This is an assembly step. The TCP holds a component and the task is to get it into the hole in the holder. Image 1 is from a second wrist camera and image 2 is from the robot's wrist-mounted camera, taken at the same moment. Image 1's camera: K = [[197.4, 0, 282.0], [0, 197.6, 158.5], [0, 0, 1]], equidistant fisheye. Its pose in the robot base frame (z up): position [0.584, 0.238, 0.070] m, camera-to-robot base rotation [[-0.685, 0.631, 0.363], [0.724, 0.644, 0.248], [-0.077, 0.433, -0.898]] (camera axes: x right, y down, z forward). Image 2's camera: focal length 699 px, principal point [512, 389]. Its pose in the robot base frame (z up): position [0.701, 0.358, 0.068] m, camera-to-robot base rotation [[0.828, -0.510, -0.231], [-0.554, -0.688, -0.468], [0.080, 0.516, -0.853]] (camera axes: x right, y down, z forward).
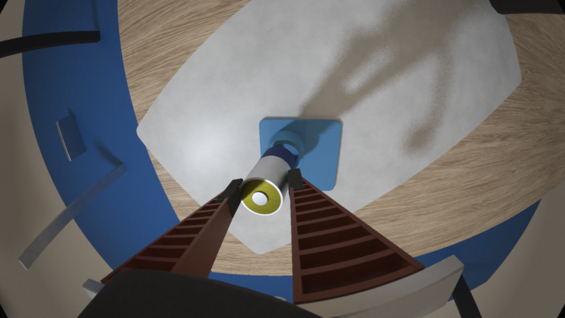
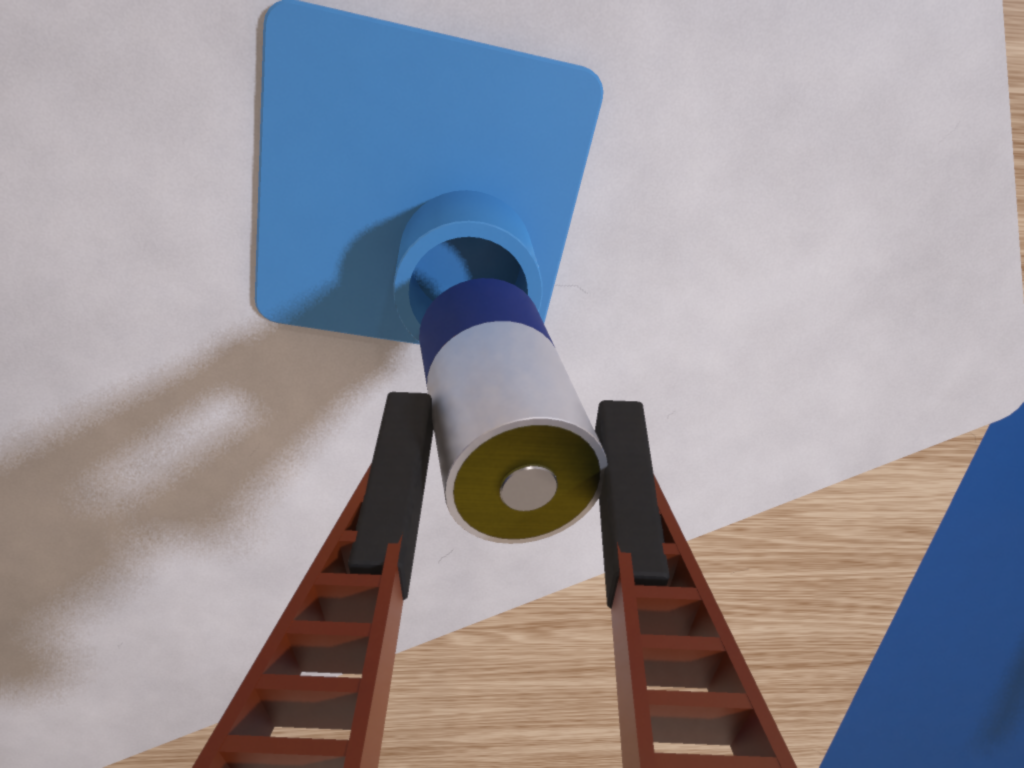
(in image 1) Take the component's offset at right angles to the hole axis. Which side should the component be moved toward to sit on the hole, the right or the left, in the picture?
right
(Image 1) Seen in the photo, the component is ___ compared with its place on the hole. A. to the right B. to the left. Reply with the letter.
B
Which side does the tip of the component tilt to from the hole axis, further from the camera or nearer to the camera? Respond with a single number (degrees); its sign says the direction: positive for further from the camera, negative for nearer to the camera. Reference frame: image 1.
1
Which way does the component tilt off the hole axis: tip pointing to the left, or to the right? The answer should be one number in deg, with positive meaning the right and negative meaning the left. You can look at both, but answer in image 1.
7
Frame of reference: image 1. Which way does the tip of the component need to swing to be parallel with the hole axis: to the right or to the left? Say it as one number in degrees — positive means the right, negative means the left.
-7
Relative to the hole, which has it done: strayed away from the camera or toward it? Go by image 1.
toward
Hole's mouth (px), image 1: [283, 158]
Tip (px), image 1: [278, 162]
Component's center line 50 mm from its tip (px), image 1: [264, 189]
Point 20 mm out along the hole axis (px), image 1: [282, 167]
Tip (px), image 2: [480, 333]
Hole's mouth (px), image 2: [468, 294]
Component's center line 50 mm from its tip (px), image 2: [517, 450]
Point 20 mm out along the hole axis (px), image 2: [470, 325]
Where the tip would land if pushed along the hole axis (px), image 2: [478, 308]
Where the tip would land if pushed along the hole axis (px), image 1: [280, 155]
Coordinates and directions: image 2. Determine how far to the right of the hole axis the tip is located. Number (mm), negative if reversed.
2
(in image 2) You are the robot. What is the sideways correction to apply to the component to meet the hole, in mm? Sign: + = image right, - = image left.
-2 mm
